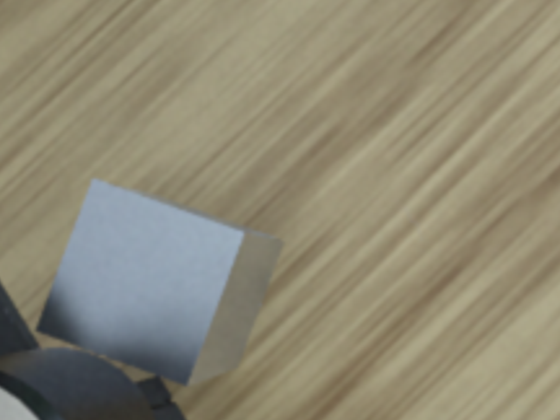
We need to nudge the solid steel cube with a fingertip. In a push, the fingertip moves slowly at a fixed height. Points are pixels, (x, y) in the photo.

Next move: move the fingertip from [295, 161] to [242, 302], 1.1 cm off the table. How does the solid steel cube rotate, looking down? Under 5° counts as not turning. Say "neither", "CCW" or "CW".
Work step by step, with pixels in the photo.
In the photo, it goes mostly down.
The center of mass is at [172, 281]. Projected to the push's height, it's at [187, 281].
The push's line passes right of the center of mass.
Pushing down, right of the center of mass, turns it clockwise.
Answer: CW
